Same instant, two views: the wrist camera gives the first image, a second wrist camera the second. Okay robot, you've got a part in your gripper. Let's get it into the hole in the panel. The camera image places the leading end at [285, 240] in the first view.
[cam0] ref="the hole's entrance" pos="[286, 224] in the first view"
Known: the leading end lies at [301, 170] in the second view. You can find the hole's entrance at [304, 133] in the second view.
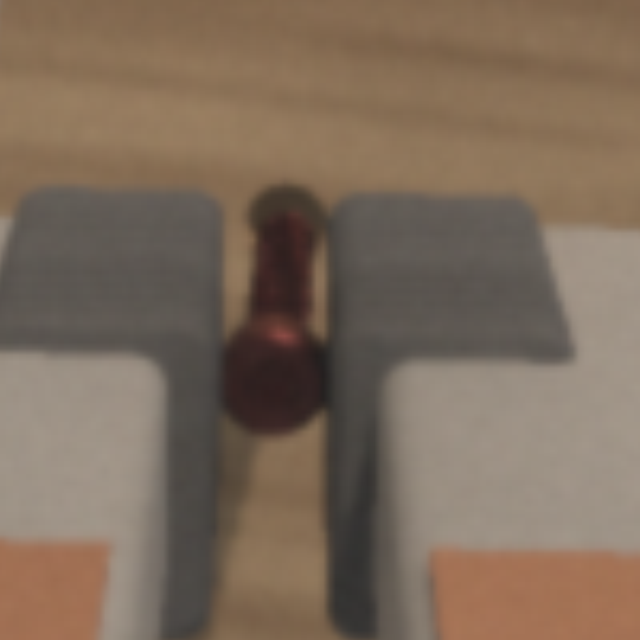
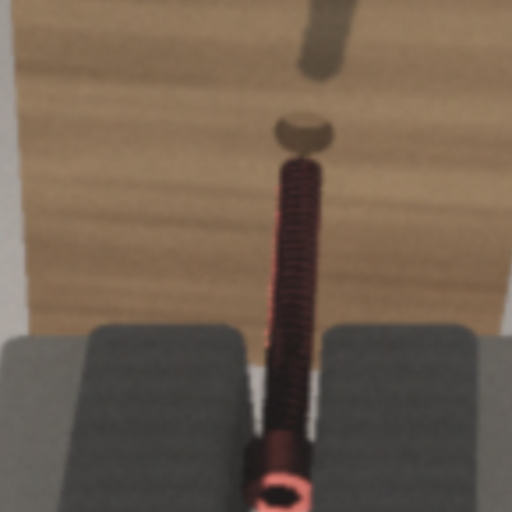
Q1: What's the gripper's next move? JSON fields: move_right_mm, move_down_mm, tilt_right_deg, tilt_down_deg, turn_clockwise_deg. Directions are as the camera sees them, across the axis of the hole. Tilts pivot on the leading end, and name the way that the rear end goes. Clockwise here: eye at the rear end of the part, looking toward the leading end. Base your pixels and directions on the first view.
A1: {"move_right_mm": 0.0, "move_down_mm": 0.0, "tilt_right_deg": 1, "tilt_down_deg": 0, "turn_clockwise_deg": 0}
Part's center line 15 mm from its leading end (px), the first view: [278, 316]
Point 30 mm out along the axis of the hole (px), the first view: [278, 383]
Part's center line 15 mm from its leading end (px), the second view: [290, 341]
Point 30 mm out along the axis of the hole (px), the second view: [276, 490]
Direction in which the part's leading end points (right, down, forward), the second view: [-0.02, -0.71, 0.71]
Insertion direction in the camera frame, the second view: [-0.01, -0.71, 0.71]
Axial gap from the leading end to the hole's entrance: 3.6 mm
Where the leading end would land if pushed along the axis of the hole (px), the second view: [304, 133]
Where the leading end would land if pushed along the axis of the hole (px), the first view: [286, 224]
